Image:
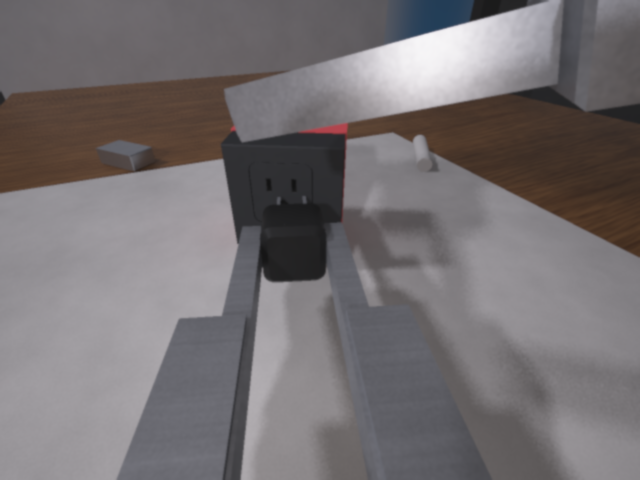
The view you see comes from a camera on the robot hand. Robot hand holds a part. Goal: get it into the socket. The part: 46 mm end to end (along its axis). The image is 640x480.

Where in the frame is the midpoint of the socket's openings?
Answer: (282, 194)
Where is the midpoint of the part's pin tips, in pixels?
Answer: (292, 211)
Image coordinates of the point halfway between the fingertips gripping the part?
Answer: (293, 233)
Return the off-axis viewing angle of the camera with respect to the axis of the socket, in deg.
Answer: 30 deg
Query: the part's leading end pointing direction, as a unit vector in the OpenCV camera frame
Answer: [-0.09, -0.50, 0.86]
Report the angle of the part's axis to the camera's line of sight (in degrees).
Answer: 25 deg
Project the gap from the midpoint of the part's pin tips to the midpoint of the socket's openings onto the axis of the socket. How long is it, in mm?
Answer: 3.1 mm
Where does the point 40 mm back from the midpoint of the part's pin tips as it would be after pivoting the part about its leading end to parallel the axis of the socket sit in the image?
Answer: (279, 259)
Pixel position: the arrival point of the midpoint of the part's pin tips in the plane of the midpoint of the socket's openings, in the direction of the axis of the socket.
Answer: (293, 208)
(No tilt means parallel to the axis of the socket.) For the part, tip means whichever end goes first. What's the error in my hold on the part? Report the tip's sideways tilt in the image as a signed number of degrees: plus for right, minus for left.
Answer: -7°
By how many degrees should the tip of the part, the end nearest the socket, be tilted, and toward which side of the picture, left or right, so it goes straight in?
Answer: 7° to the right
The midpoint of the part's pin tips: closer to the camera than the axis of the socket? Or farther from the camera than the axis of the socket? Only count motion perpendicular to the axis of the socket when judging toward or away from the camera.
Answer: farther
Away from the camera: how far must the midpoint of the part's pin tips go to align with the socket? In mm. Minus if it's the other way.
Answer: -5.7
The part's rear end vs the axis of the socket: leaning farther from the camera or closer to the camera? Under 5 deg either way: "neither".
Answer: closer
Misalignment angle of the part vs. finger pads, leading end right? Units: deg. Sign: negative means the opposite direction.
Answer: 0
